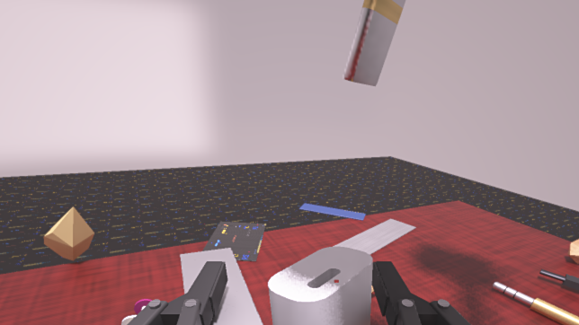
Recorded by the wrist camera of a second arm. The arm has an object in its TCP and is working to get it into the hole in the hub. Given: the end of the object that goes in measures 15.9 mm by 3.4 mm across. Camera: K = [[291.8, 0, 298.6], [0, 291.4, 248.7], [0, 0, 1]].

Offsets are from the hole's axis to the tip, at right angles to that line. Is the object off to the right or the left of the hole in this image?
The right

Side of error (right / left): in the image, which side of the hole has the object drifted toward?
Right

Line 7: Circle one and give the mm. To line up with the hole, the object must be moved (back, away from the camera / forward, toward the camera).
Back, away from the camera, 6.8 mm

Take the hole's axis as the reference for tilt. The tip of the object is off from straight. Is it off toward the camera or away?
away

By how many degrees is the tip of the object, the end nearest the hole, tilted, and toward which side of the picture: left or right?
18° to the left

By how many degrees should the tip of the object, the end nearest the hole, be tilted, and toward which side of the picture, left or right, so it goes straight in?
18° to the right
